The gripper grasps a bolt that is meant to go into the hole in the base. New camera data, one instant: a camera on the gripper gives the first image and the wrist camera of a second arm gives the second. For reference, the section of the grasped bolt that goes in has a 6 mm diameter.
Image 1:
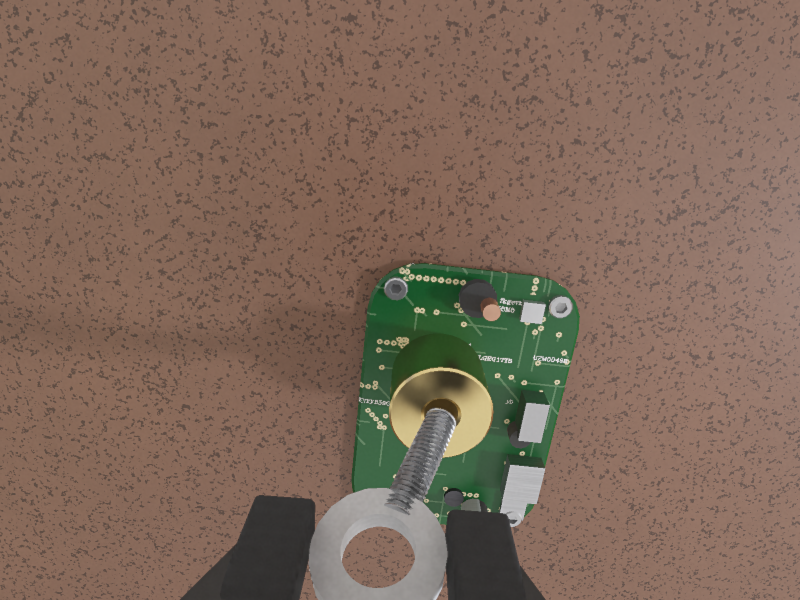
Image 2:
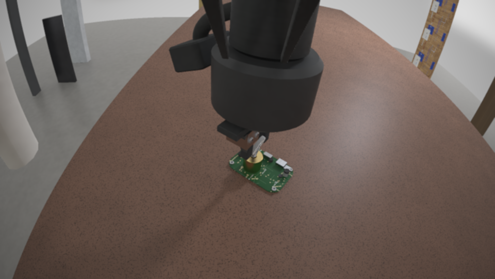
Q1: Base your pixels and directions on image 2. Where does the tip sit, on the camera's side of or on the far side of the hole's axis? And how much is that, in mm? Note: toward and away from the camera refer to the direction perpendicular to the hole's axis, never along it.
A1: 0.1 mm to the far side

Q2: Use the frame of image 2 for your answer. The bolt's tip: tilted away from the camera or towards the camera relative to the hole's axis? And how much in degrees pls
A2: 26 deg away

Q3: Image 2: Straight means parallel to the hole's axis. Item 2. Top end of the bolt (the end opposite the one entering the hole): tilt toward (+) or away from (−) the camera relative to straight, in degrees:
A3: 26°
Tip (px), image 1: (441, 418)
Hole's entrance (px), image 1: (441, 415)
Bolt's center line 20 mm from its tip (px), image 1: (400, 508)
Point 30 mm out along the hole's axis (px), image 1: (452, 536)
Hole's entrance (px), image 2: (253, 155)
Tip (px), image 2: (253, 154)
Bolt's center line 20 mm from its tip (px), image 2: (256, 148)
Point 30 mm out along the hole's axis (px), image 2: (256, 133)
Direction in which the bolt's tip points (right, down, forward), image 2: [-0.11, 0.36, 0.93]
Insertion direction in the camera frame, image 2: [-0.09, 0.75, 0.66]
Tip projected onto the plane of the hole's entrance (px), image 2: (253, 155)
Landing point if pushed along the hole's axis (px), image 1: (441, 414)
